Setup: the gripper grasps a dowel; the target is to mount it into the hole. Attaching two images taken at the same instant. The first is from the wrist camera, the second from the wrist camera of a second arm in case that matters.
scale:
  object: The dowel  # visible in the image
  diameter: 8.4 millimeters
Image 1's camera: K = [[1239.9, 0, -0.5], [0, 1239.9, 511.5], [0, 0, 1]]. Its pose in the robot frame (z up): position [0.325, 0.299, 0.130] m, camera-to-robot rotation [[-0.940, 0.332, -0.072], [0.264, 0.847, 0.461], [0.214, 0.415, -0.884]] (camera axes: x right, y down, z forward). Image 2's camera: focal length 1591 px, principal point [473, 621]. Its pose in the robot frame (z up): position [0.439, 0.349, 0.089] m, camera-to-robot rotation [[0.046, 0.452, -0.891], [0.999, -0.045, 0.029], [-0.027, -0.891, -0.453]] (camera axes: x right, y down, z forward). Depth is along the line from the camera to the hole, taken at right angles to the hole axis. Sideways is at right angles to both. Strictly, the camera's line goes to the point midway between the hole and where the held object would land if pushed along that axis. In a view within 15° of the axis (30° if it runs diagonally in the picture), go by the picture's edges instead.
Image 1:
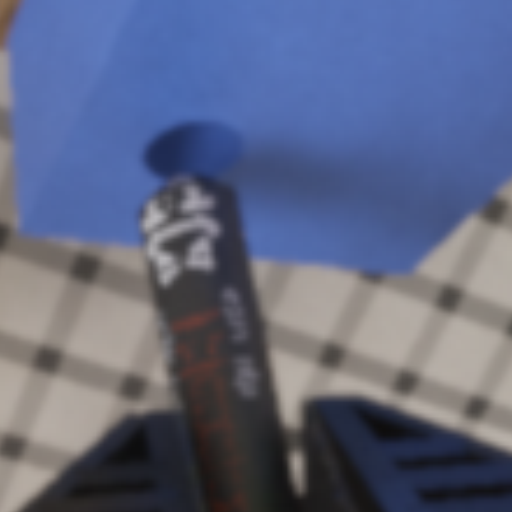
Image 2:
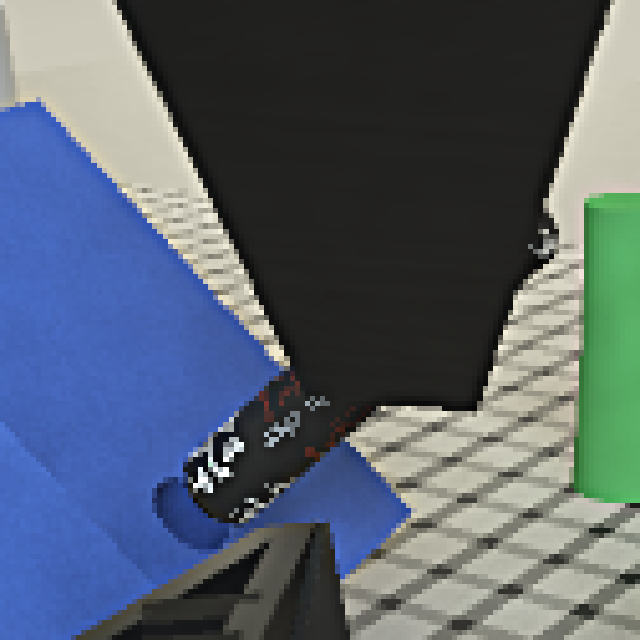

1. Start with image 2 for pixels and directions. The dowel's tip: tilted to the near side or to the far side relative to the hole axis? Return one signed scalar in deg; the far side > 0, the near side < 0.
-5.4
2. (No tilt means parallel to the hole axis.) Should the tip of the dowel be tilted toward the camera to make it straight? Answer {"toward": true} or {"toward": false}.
{"toward": false}
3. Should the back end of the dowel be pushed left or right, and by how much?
Left, 3.4°
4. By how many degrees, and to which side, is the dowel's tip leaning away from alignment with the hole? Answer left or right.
3.4 degrees, left
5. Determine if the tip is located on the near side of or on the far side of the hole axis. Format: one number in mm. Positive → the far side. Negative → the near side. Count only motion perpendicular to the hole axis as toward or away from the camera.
-1.1
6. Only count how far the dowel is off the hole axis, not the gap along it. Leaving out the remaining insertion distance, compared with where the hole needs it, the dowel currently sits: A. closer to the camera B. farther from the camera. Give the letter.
A
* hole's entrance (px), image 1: [193, 152]
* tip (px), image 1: [185, 194]
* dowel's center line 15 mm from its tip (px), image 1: [216, 359]
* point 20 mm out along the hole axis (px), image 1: [218, 363]
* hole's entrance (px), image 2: [191, 514]
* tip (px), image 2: [210, 496]
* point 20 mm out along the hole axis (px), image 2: [309, 393]
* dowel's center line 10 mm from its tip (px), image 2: [277, 436]
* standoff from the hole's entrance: 4.2 mm
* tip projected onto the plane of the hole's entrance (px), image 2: [187, 520]
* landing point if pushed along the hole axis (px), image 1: [180, 152]
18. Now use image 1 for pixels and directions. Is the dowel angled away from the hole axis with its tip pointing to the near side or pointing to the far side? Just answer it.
near side
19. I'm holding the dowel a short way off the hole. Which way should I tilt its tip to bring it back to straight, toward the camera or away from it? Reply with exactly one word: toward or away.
away
